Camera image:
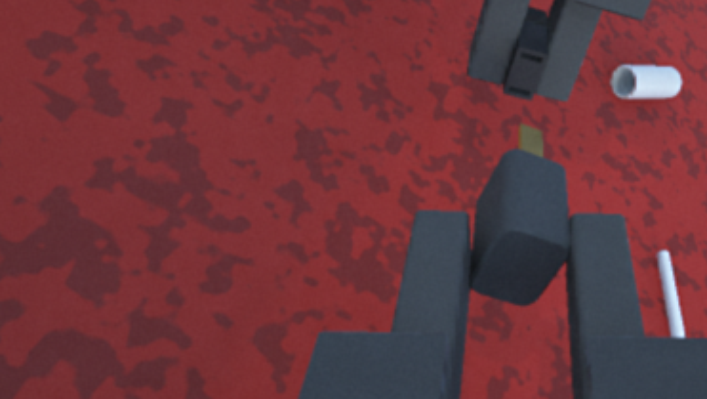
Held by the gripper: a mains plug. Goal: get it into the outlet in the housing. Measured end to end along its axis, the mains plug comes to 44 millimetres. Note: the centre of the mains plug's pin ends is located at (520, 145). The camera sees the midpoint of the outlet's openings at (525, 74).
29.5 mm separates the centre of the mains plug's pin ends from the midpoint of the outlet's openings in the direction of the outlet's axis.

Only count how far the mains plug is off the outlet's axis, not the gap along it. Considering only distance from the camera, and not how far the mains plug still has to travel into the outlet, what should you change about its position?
Move it closer to the camera
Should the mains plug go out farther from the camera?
No
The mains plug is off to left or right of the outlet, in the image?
Left
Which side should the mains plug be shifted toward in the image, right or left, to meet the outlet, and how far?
Right, 1.0 mm
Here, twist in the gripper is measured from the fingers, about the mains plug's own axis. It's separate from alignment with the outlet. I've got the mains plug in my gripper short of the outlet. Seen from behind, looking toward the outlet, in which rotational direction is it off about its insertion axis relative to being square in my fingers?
Clockwise
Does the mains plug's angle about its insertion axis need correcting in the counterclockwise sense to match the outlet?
Yes.
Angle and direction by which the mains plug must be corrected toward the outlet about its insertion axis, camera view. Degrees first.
7° counterclockwise
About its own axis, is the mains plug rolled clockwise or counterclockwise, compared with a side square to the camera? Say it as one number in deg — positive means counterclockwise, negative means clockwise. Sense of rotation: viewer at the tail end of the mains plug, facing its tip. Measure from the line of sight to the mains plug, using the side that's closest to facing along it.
-24
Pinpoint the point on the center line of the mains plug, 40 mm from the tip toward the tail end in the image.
(519, 255)
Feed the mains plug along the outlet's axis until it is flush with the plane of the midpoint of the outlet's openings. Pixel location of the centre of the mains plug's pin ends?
(521, 87)
